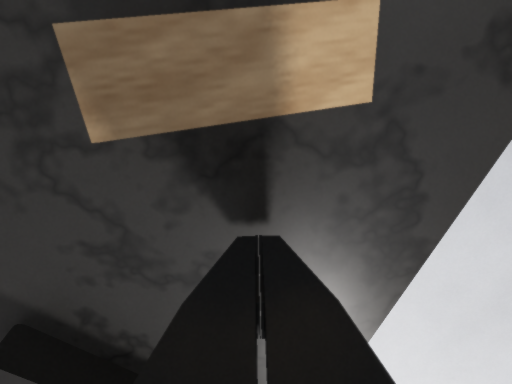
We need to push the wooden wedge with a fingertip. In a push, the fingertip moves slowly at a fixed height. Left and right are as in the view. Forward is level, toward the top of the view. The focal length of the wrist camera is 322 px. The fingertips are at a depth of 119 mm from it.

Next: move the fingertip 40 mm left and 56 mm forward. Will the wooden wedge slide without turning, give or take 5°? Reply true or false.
false
